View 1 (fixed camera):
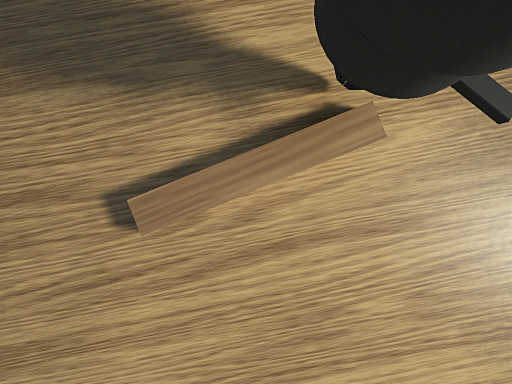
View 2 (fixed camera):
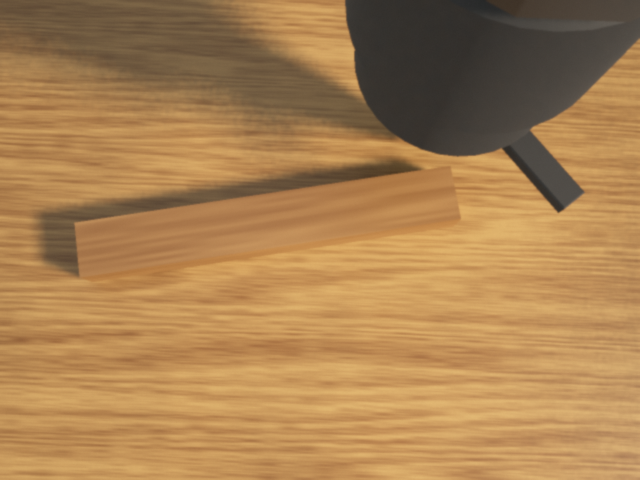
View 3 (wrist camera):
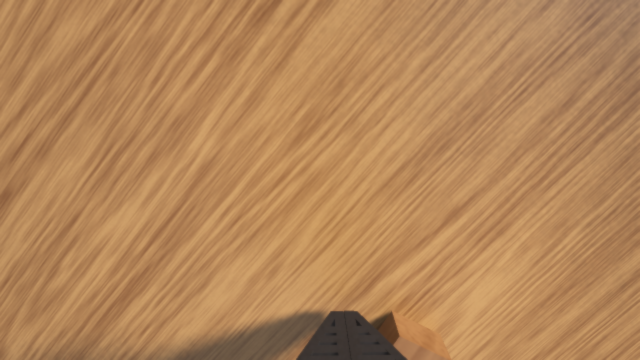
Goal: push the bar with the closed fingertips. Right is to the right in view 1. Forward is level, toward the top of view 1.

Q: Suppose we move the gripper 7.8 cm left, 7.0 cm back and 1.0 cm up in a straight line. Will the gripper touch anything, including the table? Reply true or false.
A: true
